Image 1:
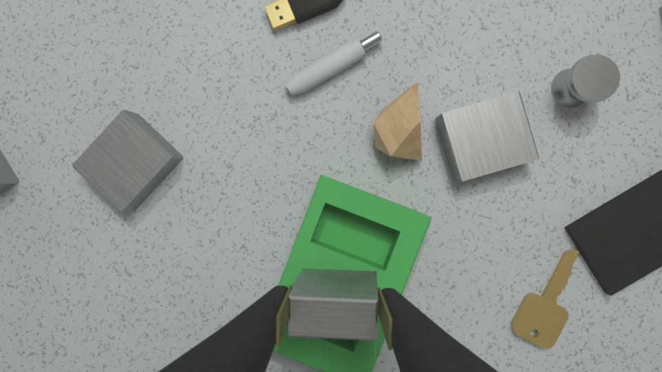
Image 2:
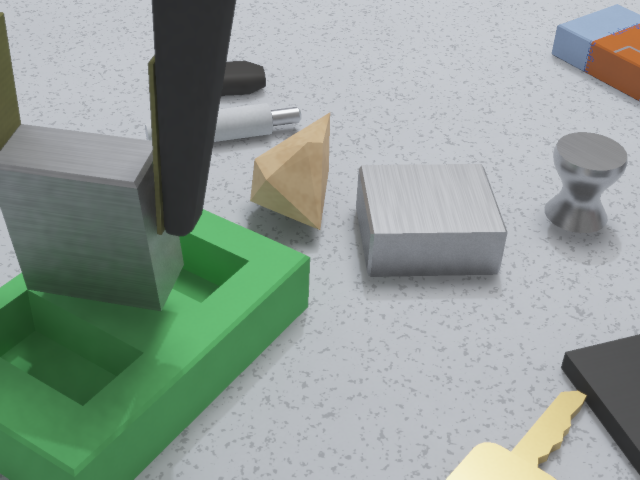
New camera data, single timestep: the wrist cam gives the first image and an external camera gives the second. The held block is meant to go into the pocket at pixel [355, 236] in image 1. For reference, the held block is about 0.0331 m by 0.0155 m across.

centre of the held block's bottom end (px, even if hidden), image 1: [339, 286]
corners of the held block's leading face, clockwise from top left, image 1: [304, 269], [374, 272], [373, 302], [304, 299]
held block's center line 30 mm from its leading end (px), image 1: [334, 311]
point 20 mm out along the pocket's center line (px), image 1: [355, 242]
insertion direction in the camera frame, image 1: [0.04, 0.00, 1.00]
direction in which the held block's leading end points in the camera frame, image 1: [0.09, -0.10, 0.99]
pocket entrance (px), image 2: [168, 253]
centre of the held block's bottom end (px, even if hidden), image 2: [107, 279]
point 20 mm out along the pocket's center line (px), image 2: [163, 190]
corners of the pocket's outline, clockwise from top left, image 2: [87, 246], [138, 209], [249, 260], [201, 303]
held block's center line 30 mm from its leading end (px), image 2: [82, 181]
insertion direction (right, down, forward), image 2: [-0.04, 0.78, 0.62]
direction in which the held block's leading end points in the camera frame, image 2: [0.02, 0.73, 0.68]
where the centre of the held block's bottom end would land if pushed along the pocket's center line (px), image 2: [110, 302]
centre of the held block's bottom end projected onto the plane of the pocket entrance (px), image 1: [339, 282]

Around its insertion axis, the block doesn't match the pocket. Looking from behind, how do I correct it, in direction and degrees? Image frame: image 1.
Clockwise by 20°

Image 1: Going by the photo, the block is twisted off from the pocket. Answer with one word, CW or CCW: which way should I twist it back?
CW

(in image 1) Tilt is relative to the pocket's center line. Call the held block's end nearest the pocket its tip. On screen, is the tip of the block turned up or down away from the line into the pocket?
up

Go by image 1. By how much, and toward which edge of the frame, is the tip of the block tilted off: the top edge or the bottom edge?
5° toward the top edge

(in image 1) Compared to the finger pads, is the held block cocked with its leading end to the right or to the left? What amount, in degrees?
right, 4°

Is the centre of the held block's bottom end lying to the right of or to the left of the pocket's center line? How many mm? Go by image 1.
left, 7 mm

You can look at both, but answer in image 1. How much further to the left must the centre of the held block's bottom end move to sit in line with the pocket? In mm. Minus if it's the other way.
-7

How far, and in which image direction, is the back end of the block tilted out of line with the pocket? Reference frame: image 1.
3° to the left

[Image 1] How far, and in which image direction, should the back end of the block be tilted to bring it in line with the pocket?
3° to the right

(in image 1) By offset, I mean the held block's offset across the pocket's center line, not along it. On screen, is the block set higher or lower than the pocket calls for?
lower

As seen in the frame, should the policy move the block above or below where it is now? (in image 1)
Above
